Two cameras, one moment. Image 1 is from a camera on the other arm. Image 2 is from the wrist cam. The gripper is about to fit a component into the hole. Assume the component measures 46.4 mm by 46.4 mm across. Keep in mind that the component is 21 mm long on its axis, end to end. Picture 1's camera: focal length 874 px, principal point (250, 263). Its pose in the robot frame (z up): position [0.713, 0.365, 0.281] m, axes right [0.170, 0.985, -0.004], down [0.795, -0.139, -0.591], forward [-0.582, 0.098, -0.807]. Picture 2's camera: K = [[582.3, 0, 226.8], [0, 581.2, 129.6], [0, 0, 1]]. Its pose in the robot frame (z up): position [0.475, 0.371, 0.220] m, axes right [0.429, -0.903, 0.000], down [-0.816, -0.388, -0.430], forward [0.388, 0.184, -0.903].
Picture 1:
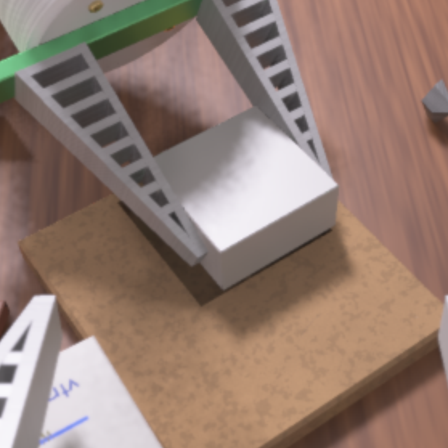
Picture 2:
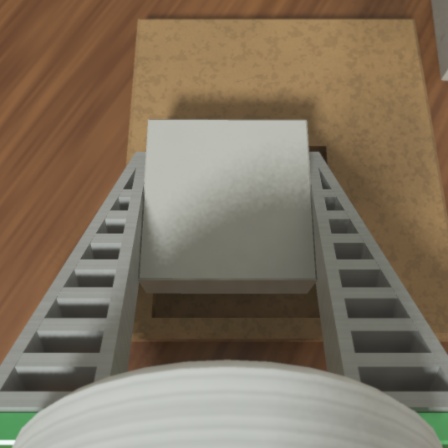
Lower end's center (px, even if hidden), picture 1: (241, 213)

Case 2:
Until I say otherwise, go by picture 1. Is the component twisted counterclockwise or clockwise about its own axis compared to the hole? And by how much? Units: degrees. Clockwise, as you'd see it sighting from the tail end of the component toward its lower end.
0°
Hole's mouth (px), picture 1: (223, 216)
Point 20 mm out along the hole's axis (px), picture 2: (246, 206)
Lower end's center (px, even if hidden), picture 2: (226, 216)
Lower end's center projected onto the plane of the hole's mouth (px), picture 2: (226, 217)
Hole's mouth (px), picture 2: (244, 226)
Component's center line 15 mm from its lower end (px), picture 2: (227, 201)
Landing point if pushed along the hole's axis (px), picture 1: (241, 214)
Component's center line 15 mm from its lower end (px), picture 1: (240, 185)
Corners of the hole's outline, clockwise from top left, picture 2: (160, 146), (326, 146), (339, 317), (151, 317)

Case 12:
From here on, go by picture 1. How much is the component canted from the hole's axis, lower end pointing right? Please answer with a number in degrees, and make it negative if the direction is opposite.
1
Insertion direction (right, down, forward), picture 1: [0.00, 0.59, 0.81]
